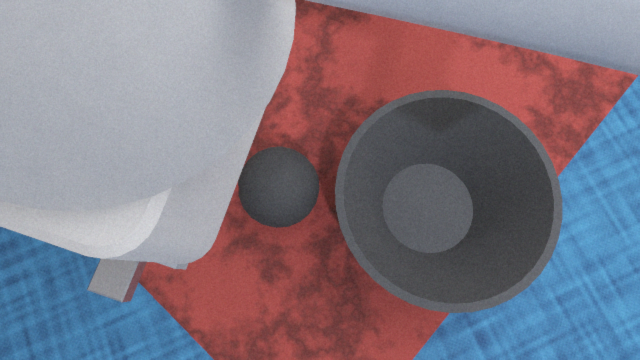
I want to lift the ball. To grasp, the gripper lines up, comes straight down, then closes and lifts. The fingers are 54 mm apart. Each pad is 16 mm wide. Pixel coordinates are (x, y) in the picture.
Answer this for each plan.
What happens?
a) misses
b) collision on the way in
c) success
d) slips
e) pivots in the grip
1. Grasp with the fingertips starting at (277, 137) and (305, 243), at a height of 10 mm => c
